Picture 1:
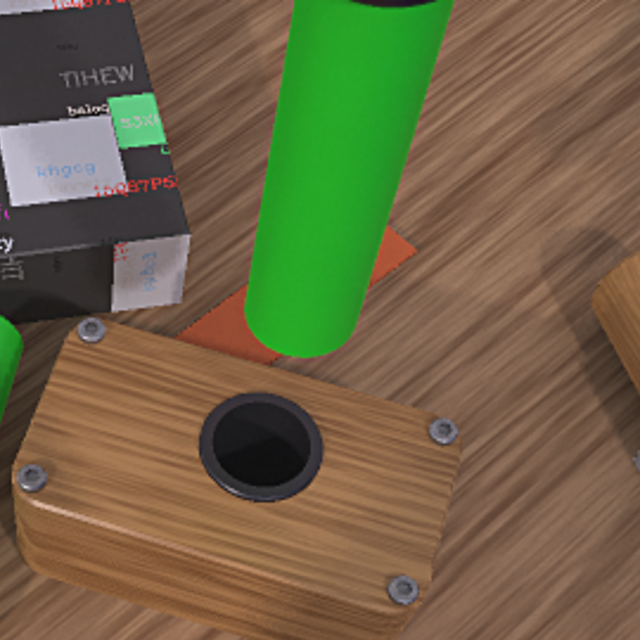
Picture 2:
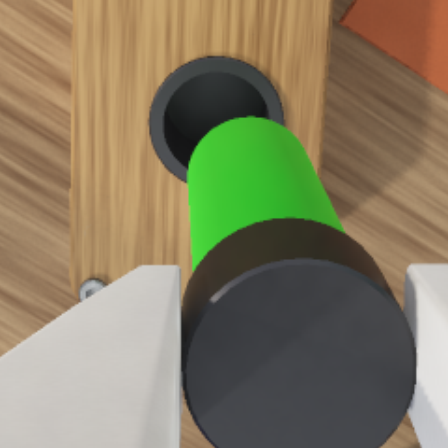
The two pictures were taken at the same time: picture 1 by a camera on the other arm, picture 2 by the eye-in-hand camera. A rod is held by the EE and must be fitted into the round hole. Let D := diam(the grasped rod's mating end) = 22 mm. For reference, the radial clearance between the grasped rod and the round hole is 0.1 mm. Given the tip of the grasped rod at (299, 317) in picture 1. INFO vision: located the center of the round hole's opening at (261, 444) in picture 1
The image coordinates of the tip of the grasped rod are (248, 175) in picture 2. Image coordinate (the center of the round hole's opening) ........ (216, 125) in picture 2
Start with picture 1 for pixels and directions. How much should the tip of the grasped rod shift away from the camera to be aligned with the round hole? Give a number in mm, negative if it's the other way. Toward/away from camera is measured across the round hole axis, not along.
-5
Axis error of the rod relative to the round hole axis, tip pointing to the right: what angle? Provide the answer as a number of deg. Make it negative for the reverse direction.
2
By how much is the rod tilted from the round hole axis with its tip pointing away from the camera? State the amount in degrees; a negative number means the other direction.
-1
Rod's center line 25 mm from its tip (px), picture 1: (320, 225)
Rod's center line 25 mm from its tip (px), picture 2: (257, 210)
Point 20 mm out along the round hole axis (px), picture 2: (218, 148)
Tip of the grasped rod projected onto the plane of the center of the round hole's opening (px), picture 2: (240, 126)
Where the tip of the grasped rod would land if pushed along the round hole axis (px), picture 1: (267, 425)
